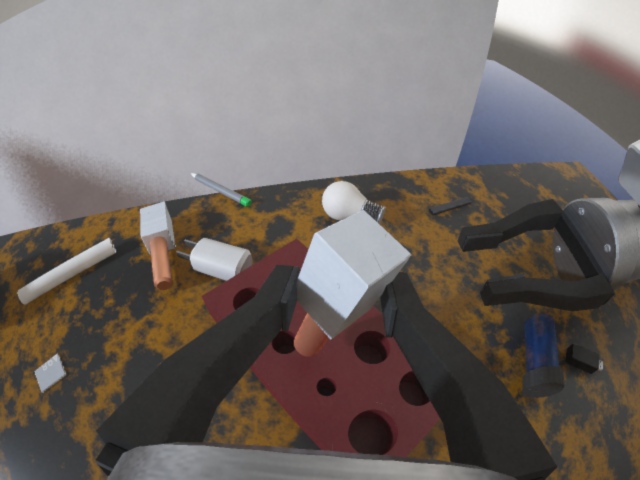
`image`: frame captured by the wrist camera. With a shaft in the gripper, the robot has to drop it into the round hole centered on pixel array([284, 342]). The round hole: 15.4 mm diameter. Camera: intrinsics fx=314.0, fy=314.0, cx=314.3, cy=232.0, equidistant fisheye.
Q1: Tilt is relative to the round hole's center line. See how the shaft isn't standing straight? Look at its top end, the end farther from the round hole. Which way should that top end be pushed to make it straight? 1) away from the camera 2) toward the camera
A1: 1
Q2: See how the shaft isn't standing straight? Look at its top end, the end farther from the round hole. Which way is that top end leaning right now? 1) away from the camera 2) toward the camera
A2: 2
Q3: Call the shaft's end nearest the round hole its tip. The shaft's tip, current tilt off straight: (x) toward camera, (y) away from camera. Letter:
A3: y
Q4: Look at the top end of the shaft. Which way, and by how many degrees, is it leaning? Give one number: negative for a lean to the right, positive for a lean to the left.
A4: -13°
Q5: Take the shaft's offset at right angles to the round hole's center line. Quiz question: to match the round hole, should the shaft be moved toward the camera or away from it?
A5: Away from it
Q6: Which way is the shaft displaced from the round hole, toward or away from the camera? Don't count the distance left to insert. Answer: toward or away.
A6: toward
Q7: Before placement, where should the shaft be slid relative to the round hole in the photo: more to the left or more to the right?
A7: It should be slid more to the left.
